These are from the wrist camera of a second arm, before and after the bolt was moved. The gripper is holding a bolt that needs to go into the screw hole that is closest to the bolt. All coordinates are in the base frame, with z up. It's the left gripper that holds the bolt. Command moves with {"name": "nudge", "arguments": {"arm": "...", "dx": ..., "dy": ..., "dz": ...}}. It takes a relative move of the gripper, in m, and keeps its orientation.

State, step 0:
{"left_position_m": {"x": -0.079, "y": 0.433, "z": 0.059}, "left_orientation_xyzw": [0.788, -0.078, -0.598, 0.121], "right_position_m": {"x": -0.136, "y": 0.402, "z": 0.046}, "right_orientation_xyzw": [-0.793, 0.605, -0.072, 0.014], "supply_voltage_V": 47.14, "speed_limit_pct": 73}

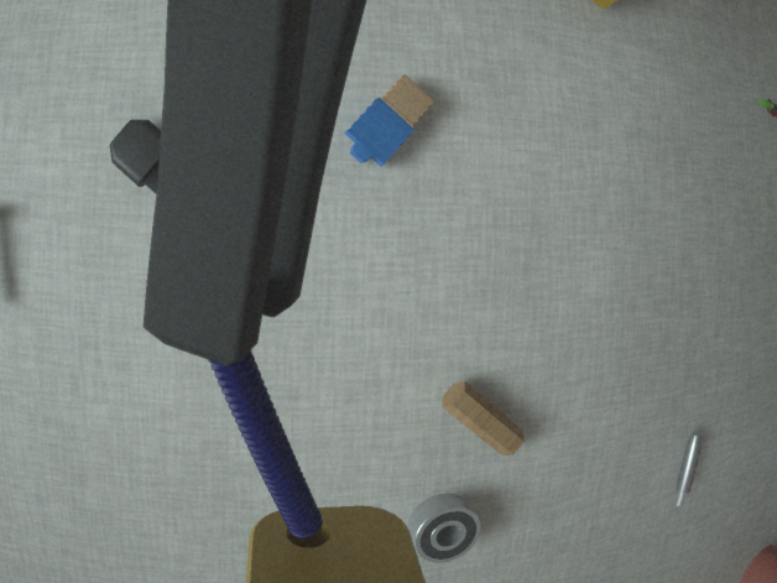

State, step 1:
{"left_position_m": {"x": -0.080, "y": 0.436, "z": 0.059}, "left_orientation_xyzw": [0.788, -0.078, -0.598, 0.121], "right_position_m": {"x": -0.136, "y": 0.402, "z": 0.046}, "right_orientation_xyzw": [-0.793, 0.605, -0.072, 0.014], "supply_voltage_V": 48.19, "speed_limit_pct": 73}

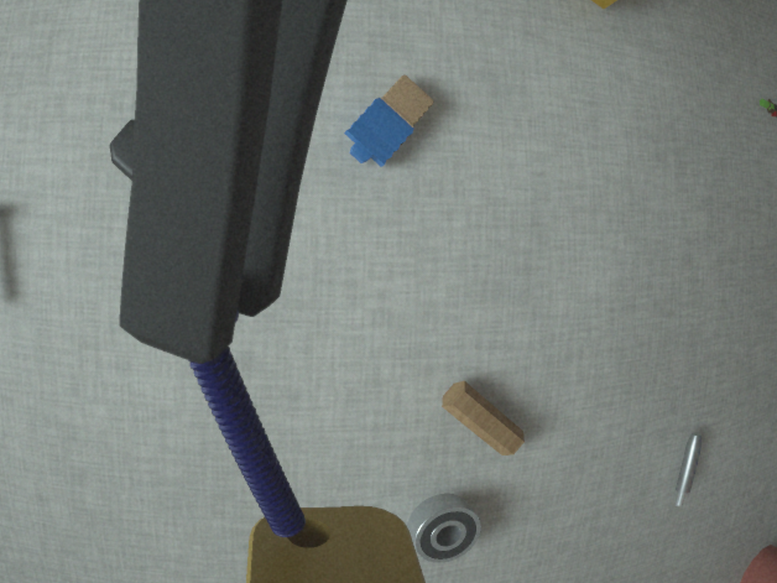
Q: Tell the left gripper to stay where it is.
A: {"name": "nudge", "arguments": {"arm": "left", "dx": 0.000, "dy": 0.000, "dz": 0.000}}
